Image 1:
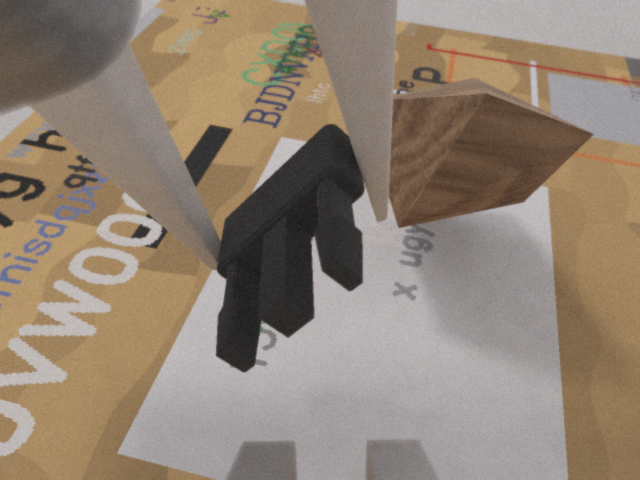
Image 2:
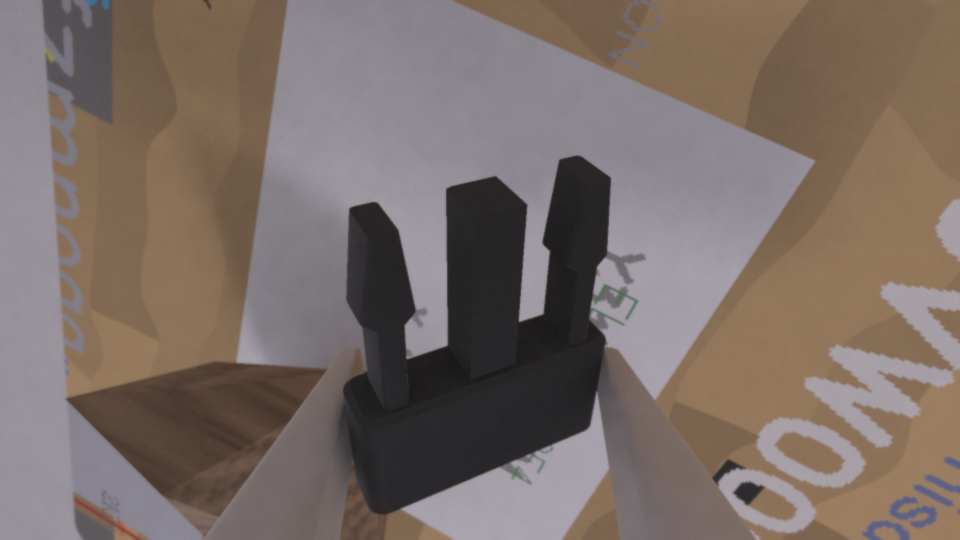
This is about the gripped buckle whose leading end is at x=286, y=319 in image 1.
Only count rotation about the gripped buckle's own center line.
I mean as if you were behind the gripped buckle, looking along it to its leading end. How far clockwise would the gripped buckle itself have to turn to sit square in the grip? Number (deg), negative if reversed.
-27

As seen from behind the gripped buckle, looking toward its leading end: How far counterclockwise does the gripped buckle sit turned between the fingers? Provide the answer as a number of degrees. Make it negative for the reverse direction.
-27

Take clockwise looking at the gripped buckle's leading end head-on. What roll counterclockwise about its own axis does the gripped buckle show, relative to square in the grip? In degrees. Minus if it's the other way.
27

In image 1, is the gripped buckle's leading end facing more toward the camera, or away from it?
Toward

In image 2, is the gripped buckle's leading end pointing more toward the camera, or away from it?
Toward

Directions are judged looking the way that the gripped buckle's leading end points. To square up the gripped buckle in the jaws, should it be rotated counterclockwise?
Yes
